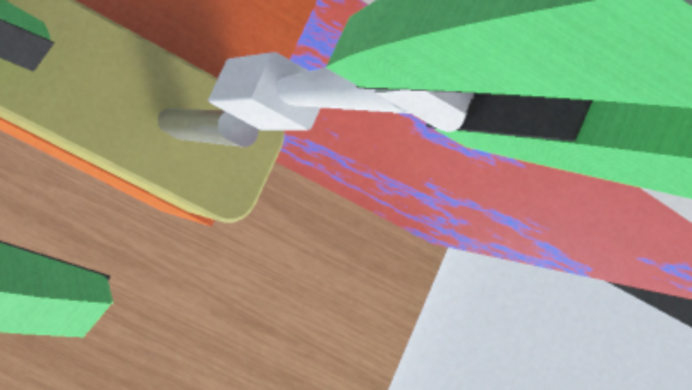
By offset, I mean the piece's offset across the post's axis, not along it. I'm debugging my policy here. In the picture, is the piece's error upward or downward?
Upward

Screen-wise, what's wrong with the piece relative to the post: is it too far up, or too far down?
It's too far up on the screen.

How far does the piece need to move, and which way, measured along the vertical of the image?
7.5 mm toward the bottom

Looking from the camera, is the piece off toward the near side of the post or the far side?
Far side

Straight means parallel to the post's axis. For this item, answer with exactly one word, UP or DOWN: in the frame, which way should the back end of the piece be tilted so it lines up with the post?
DOWN
